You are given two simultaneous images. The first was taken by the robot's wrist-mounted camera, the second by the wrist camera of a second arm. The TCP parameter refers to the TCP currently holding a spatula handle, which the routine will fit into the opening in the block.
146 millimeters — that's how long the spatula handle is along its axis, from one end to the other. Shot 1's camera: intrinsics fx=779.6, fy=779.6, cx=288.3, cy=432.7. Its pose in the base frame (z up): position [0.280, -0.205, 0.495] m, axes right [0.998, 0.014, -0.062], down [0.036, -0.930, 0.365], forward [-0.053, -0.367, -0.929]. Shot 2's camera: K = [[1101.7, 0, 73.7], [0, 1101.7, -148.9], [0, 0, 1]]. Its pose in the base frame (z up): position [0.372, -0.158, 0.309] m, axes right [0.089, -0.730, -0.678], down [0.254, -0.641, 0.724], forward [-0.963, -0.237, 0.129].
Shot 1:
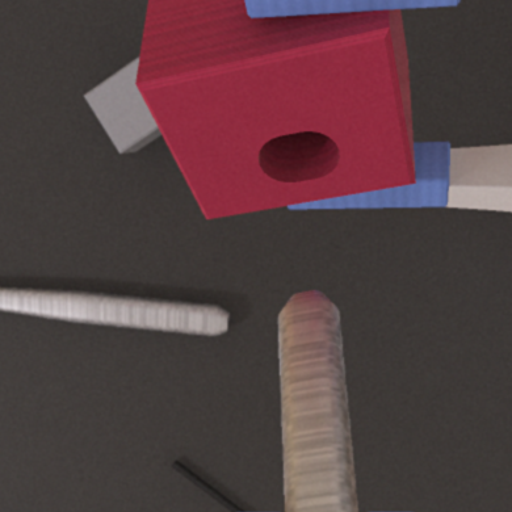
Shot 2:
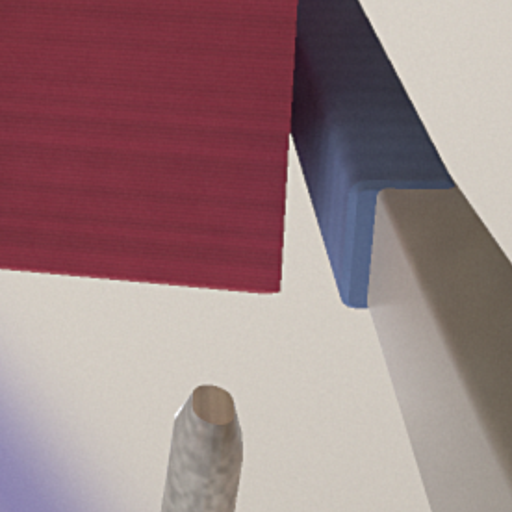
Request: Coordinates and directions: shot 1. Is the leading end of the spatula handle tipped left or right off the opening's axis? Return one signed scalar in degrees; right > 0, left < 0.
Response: -3

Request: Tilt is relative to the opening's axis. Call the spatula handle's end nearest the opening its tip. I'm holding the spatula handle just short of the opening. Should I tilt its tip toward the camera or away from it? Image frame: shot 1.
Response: Toward the camera.

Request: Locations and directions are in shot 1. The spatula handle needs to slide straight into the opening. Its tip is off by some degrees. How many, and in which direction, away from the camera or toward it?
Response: 7 degrees, away from the camera.

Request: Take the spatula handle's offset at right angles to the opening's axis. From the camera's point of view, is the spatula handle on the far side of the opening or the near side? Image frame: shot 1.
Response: The far side

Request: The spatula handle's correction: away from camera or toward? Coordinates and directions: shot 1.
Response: Toward the camera.
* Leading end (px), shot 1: (307, 300)
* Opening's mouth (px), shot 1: (298, 157)
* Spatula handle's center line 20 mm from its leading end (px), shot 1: (313, 390)
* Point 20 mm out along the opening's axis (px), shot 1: (296, 242)
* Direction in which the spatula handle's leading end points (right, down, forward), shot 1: [-0.04, -0.84, 0.55]
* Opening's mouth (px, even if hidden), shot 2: (146, 169)
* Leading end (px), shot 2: (213, 404)
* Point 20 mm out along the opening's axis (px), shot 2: (142, 341)
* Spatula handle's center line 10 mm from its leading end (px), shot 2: (200, 488)
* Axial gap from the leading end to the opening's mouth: 26.7 mm
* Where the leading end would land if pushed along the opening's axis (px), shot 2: (223, 176)
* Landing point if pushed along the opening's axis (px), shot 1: (309, 187)
